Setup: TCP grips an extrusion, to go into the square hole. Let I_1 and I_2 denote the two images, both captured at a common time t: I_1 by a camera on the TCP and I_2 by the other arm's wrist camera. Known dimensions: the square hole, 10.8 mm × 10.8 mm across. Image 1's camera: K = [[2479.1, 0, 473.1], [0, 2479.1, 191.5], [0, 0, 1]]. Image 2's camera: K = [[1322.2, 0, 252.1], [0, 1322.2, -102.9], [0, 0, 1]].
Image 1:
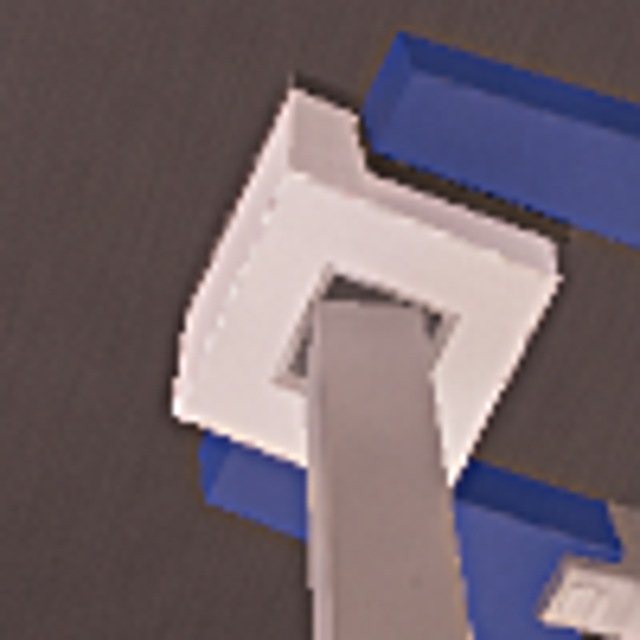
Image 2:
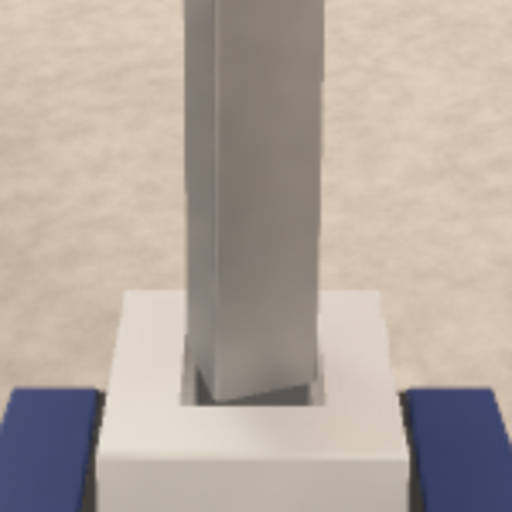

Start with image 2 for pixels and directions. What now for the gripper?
Turn the extrusion 18 deg clockwise, as seen from its back end. Then push it straight in.

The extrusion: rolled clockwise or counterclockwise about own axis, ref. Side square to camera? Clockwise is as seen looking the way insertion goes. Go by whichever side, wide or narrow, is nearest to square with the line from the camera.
Counterclockwise
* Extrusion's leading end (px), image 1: [363, 353]
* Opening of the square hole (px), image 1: [364, 349]
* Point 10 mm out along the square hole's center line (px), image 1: [365, 399]
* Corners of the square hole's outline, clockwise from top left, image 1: [334, 277], [443, 321], [394, 419], [285, 376]
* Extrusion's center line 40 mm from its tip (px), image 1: [385, 589]
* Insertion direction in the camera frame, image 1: [-0.05, -0.38, 0.92]
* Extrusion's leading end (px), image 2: [250, 359]
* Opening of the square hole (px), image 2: [252, 362]
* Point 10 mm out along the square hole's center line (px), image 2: [252, 267]
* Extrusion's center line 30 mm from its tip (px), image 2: [252, 64]
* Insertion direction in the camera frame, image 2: [0.00, 0.97, 0.25]
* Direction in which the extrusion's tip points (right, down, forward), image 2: [-0.01, 0.96, 0.28]
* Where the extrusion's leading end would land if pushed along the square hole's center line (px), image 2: [250, 362]
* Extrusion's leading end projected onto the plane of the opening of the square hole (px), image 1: [363, 351]
